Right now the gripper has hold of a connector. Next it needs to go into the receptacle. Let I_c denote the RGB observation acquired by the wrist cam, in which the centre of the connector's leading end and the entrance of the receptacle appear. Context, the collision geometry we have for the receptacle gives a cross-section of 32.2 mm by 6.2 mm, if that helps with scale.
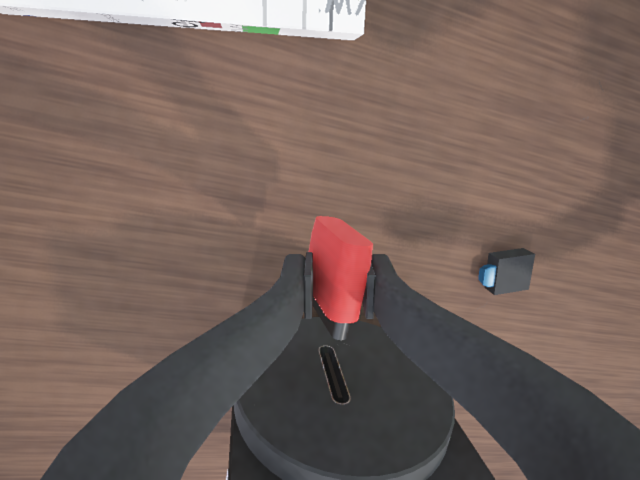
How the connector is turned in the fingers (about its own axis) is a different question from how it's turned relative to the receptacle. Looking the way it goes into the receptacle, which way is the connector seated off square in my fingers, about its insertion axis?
Counterclockwise
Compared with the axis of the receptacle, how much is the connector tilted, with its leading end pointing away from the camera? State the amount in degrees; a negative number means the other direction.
-3
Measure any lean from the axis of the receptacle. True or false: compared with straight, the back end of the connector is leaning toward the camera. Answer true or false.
false
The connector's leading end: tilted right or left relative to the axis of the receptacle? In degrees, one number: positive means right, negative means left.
-3
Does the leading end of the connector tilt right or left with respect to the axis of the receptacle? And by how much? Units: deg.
Left, 3°
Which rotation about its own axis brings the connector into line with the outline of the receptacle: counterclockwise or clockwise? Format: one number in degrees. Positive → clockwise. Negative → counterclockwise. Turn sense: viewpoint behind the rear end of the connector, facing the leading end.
9
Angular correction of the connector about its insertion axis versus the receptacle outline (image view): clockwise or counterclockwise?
clockwise
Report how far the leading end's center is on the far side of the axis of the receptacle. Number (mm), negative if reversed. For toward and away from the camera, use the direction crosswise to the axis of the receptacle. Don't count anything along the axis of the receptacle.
-2.3
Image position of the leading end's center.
(325, 315)
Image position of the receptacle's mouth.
(333, 371)
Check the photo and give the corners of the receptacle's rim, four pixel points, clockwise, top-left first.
(318, 346), (332, 346), (351, 402), (334, 403)
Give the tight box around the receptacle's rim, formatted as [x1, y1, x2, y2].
[318, 346, 351, 403]
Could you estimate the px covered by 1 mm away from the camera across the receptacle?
1.7
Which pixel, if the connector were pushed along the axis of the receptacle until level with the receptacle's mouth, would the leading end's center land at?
(317, 373)
